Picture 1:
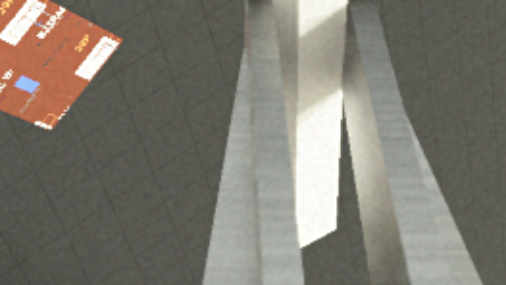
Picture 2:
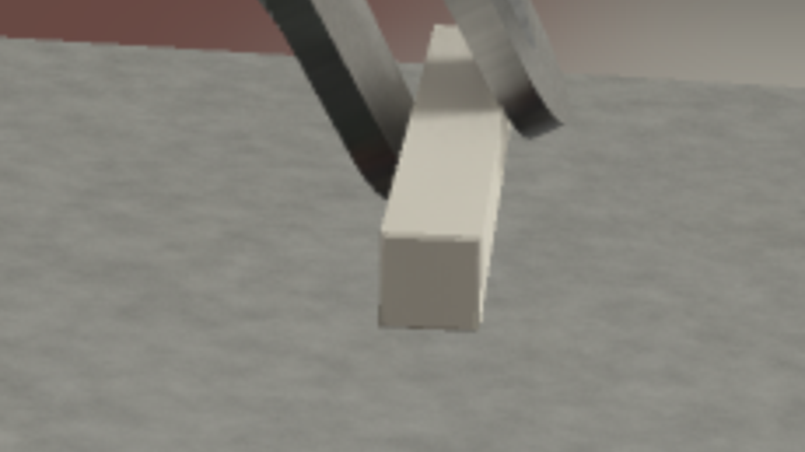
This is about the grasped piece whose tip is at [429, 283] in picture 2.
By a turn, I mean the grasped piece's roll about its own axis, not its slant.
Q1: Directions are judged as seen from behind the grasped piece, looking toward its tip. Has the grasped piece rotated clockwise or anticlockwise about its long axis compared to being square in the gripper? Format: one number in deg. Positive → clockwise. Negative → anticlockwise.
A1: -28
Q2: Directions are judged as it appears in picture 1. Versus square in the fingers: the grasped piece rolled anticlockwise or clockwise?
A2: Anticlockwise
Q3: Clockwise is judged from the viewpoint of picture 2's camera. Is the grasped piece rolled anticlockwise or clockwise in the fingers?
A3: Clockwise
